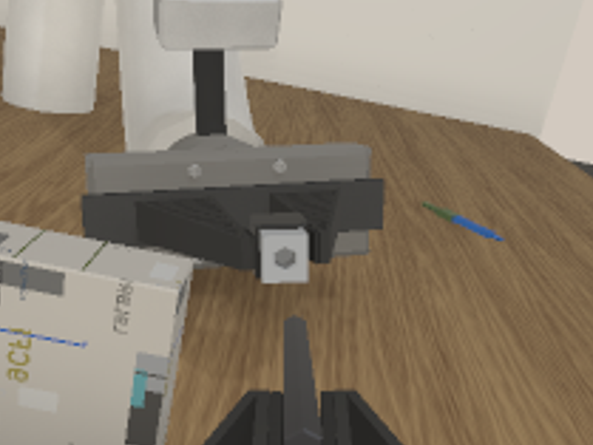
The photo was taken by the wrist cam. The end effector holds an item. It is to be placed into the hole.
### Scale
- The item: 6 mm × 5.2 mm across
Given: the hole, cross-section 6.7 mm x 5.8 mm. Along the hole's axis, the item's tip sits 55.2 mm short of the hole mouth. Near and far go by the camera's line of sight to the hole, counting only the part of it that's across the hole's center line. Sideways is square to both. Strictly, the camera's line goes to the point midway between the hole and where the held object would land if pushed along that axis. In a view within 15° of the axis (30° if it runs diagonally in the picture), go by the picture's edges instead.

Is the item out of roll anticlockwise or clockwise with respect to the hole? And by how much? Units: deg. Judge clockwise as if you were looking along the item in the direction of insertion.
Can't tell exactly from this view: probably between 14° clockwise and 21° anticlockwise. I'd look again from closer, or from another side.

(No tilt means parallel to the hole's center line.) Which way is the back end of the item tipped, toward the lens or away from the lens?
Toward the lens

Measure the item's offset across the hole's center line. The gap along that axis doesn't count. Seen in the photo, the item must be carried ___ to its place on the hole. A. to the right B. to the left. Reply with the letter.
A

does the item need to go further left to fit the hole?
no

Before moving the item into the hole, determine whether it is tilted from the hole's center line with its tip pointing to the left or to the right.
Right

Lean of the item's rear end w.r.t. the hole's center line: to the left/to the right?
Left
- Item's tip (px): (294,327)
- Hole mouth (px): (285,259)
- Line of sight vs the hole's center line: 16°
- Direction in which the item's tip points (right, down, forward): [-0.01, -0.13, 0.99]
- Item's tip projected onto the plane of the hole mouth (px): (271,265)
